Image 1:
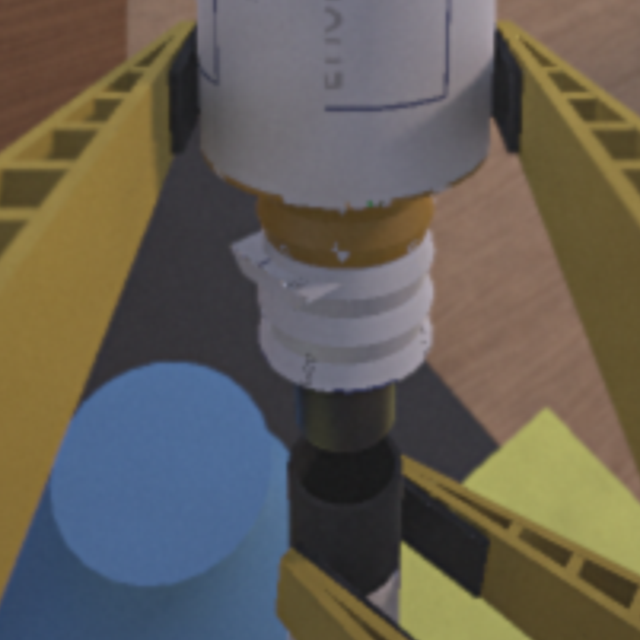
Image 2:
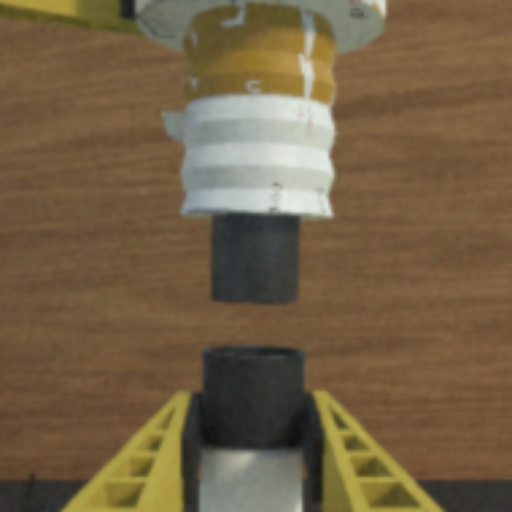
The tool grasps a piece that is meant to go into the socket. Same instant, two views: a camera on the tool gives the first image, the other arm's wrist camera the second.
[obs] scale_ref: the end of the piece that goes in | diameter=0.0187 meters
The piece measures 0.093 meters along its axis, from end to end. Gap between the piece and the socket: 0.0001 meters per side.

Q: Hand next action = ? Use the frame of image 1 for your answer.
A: It's lined up and straight, so slide it straight in.
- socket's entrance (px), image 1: (344, 462)
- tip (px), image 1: (344, 415)
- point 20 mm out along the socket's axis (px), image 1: (345, 368)
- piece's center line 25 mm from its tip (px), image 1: (345, 293)
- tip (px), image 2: (254, 301)
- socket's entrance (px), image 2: (253, 350)
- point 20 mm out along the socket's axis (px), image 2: (255, 255)
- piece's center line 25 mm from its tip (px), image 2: (256, 180)
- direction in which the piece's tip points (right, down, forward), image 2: [-0.02, 1.00, 0.08]
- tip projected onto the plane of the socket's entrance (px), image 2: (253, 350)
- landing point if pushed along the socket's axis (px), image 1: (344, 463)
